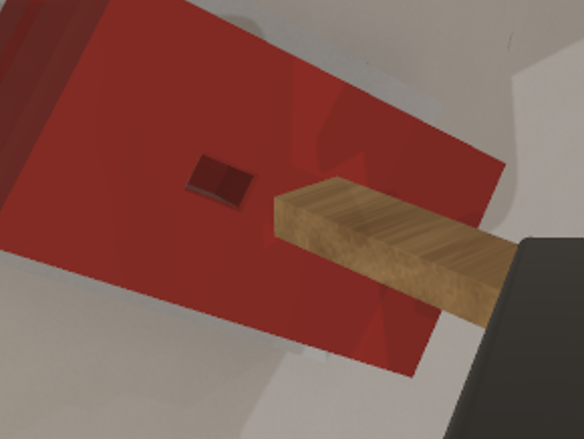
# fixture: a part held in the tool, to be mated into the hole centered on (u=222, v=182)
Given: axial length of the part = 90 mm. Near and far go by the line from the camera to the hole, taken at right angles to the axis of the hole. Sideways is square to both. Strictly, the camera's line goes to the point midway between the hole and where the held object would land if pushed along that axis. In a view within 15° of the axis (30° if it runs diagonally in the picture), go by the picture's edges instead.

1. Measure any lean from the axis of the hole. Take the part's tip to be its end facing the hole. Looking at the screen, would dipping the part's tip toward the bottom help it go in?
No
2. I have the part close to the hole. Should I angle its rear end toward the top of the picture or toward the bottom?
Bottom
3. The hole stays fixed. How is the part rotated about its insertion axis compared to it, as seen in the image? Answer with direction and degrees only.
counterclockwise 32.1 degrees
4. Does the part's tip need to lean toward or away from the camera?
It needs to lean away from the camera.
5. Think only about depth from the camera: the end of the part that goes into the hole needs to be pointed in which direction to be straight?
Away from the camera
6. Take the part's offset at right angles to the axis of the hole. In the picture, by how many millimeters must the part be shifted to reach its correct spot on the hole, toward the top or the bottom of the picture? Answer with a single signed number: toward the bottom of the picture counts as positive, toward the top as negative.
+2 mm
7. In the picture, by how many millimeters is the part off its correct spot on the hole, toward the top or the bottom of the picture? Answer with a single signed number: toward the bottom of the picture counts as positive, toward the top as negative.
-2 mm
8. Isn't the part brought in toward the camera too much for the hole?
Yes
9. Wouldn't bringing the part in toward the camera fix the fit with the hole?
No
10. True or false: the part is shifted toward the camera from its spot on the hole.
True
